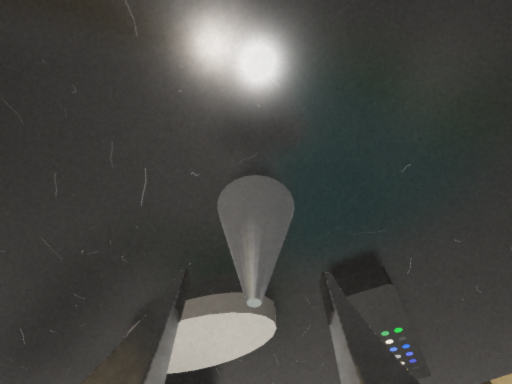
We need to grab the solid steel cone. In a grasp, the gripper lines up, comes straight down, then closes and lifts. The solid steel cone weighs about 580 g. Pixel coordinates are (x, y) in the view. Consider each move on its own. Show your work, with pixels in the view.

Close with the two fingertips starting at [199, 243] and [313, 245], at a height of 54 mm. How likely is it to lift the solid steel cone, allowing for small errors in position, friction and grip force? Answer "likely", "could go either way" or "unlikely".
Way in: clear.
Between the pads: nothing. They close 2 mm to the side of it.
Answer: unlikely

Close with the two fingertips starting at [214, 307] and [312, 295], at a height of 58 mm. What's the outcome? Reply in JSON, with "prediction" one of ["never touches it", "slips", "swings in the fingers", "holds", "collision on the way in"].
Way in: clear.
Between the pads: nothing. They close 13 mm to the side of it.
Answer: {"prediction": "never touches it"}
